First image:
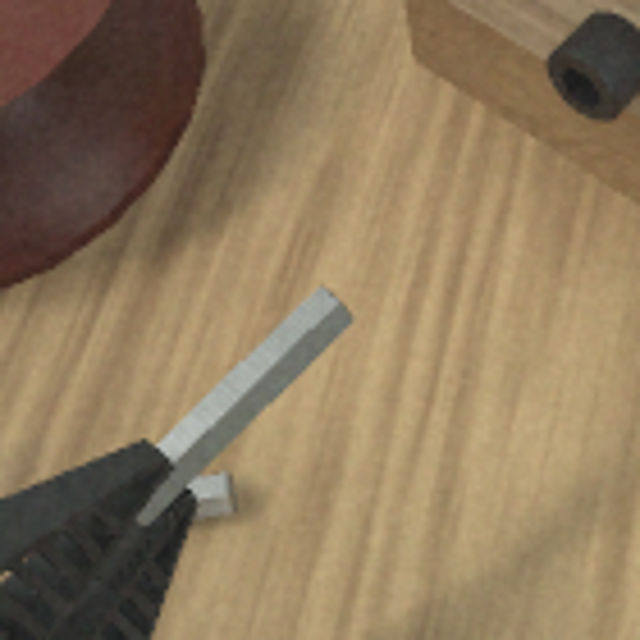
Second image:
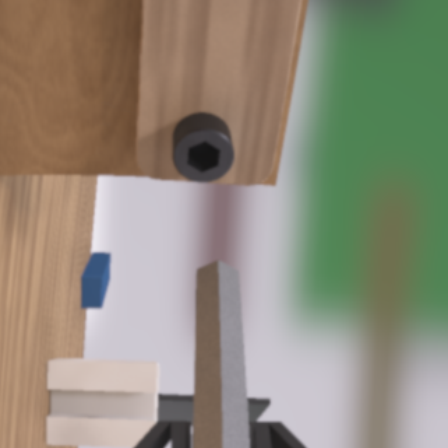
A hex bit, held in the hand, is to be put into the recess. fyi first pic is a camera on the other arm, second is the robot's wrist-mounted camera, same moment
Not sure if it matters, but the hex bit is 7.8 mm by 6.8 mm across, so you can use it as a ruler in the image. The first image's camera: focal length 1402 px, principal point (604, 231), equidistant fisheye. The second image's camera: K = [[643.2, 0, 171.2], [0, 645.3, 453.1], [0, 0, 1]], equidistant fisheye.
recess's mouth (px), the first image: (580, 87)
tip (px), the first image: (337, 303)
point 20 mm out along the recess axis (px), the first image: (495, 171)
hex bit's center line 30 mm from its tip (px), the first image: (183, 454)
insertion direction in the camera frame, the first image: [0.61, -0.66, 0.43]
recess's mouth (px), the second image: (203, 157)
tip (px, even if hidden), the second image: (217, 278)
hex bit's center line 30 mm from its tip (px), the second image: (219, 412)
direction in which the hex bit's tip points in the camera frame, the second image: [0.04, -0.77, 0.64]
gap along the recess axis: 50.6 mm
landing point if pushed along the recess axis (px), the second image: (203, 145)
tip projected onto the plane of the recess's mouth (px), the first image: (565, 79)
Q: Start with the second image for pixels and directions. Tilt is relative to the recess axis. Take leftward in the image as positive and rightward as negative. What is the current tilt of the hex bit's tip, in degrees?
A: -2.1°
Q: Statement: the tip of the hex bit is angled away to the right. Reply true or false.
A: true
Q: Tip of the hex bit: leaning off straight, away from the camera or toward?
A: Away
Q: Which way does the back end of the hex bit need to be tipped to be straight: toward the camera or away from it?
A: The back end needs to be tipped away from the camera.
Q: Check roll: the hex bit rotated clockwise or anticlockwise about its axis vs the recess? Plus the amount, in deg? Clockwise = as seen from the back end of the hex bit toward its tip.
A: anticlockwise, 3.2°
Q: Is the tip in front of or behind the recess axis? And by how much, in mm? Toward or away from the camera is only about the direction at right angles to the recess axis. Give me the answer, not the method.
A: in front, 3.0 mm
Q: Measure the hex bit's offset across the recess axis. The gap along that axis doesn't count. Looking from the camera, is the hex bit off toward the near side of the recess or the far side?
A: Near side
